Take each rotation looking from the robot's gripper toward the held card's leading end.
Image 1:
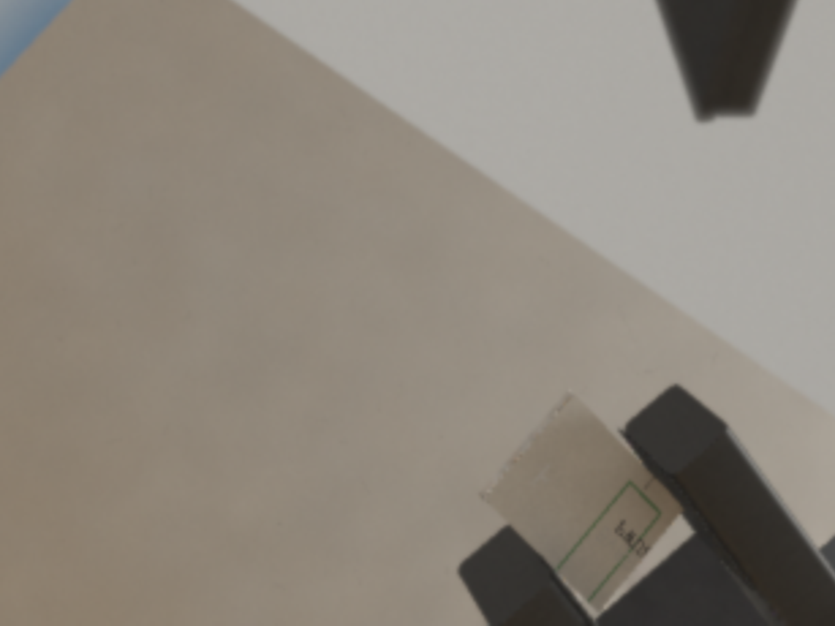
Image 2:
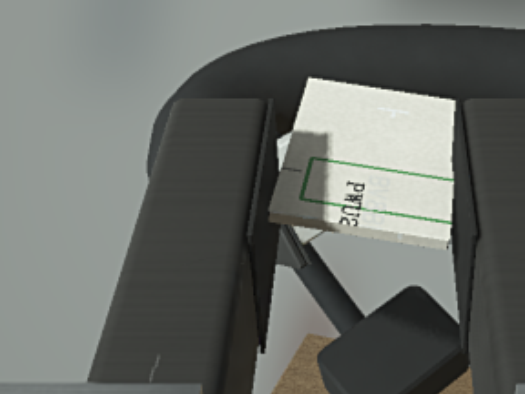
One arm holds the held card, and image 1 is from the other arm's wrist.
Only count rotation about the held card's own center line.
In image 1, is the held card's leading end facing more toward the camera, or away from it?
toward
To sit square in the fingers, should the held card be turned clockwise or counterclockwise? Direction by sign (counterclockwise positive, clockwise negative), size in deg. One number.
+6
